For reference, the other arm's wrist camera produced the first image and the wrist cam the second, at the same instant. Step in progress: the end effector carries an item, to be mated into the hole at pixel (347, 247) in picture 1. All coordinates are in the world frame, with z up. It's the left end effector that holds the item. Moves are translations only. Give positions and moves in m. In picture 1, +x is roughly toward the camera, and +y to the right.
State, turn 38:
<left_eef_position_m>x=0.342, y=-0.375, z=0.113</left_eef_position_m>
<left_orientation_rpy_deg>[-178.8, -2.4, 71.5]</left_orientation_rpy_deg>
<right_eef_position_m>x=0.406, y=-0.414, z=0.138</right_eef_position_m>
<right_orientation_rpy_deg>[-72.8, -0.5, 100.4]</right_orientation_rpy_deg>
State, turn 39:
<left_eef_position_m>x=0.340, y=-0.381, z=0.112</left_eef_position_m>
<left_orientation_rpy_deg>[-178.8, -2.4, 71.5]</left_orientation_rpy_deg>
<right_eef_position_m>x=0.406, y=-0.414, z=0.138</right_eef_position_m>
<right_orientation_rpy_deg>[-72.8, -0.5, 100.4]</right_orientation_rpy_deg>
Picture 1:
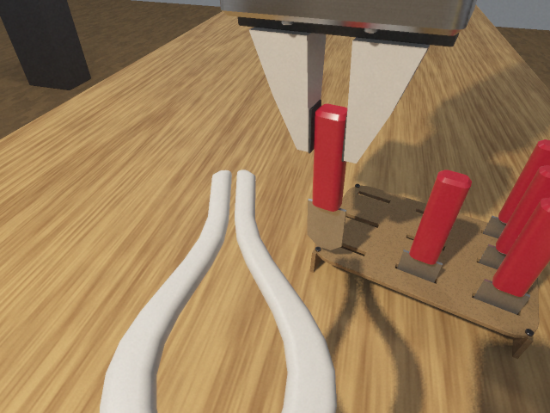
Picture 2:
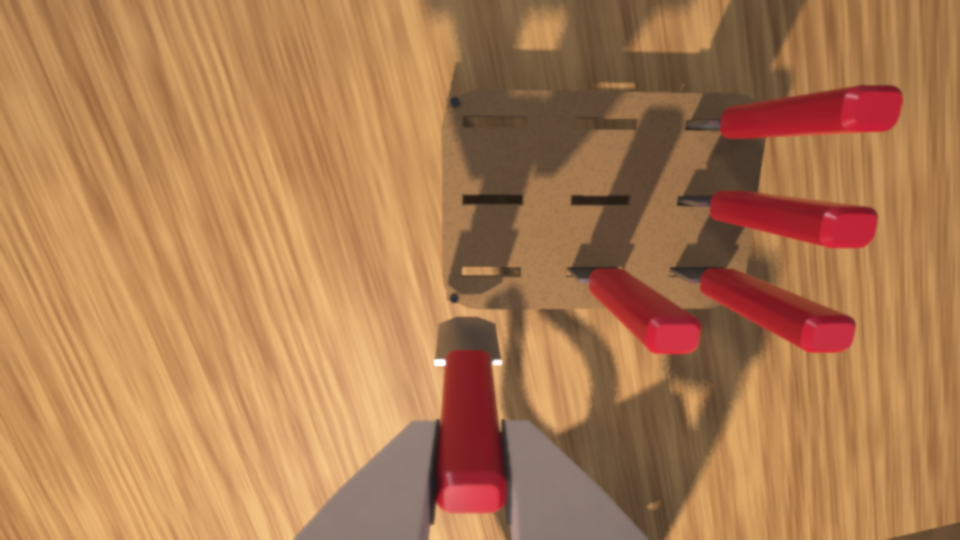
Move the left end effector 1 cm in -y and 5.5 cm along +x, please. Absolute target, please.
x=0.395, y=-0.391, z=0.112

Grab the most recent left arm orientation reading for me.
[-178.8, -2.4, 71.5]

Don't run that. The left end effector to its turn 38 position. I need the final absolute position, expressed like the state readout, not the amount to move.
x=0.342, y=-0.375, z=0.113

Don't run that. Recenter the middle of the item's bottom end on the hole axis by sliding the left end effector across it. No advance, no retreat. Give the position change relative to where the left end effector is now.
x=-0.013, y=0.017, z=0.000
